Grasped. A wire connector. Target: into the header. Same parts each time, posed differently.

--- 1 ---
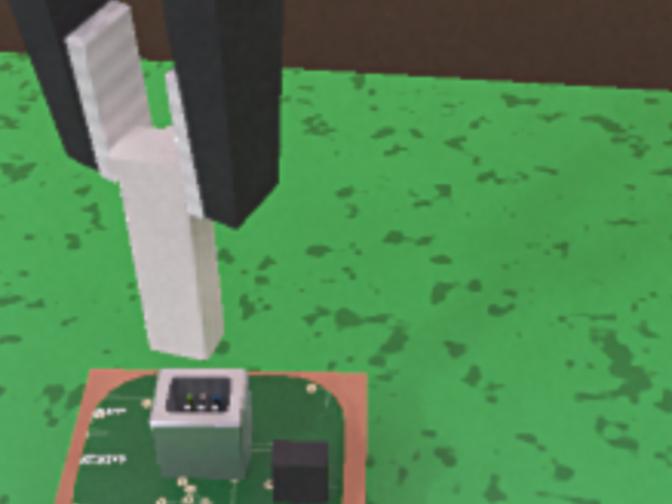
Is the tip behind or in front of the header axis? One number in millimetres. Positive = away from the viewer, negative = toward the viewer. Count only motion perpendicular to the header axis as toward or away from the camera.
-1.5
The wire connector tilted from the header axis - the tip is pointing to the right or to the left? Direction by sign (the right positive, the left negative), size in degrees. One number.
-1
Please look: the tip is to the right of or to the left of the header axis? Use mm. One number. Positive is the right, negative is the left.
-0.4
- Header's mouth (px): [199, 394]
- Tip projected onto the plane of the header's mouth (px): [197, 402]

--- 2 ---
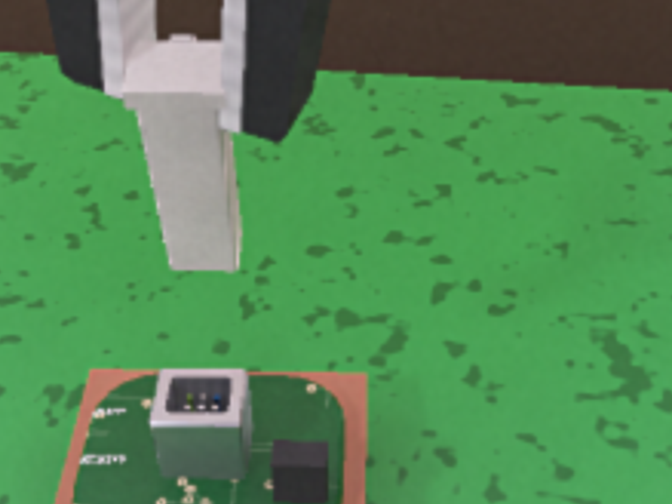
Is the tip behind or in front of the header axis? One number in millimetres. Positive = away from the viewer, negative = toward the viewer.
0.9
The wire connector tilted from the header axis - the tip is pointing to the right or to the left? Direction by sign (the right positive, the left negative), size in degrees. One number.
2
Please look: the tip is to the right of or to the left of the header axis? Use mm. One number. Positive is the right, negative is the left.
3.7
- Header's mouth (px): [199, 394]
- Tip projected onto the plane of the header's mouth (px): [223, 386]

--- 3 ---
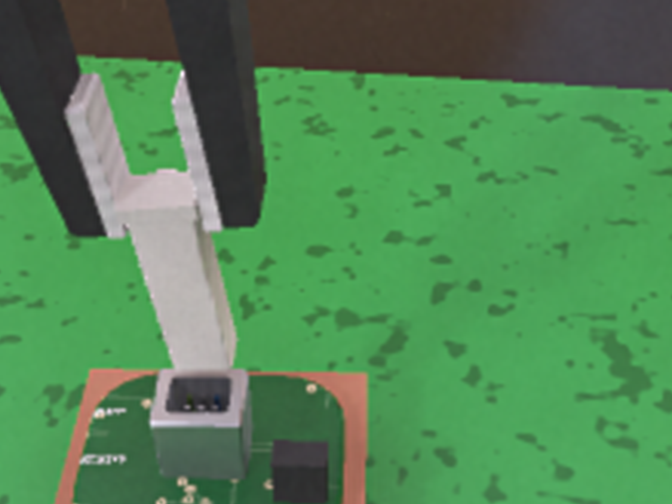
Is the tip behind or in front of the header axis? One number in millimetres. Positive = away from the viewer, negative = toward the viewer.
4.3
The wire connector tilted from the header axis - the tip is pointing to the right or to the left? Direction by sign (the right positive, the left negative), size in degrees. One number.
6
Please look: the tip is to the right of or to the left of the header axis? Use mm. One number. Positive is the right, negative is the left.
1.9
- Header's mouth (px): [199, 394]
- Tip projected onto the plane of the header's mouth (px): [208, 371]

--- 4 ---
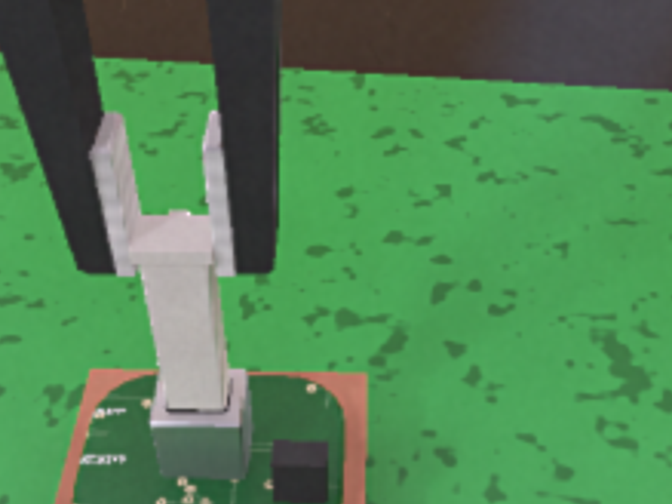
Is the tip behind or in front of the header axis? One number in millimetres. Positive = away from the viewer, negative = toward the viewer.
0.0
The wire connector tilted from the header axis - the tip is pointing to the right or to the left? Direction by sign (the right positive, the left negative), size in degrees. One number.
0
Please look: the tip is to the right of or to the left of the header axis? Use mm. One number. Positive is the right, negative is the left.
0.0
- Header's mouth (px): [199, 394]
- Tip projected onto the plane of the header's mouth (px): [199, 394]

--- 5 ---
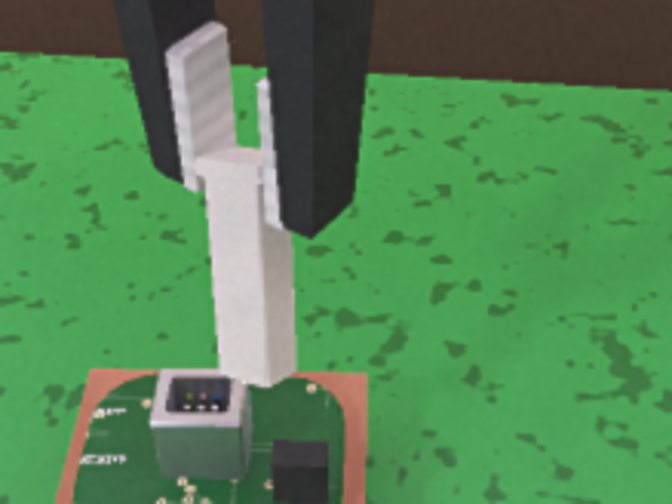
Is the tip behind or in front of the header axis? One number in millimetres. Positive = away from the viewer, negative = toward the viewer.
-5.8
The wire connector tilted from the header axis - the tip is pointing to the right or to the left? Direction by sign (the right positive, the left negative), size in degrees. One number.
-2
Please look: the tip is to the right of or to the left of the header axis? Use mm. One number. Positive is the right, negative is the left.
8.4
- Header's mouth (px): [199, 394]
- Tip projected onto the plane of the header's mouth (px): [261, 417]

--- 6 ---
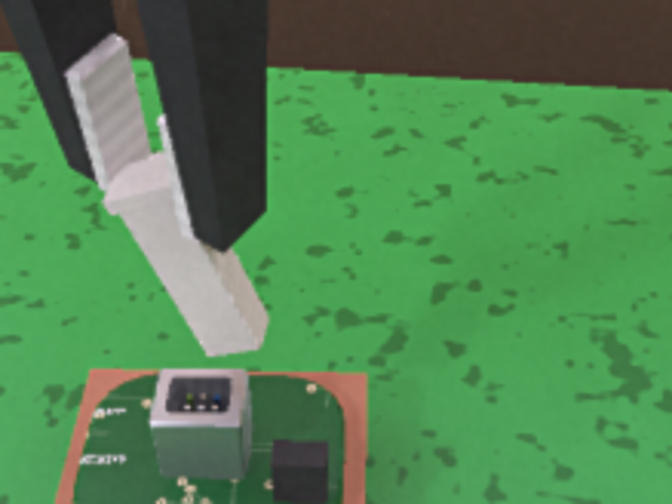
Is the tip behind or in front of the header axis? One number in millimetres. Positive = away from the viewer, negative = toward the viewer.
3.8
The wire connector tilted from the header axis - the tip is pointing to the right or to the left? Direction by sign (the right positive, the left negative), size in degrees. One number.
19
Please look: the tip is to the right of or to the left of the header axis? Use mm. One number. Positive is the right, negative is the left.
6.7
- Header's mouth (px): [199, 394]
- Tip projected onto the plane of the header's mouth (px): [242, 370]
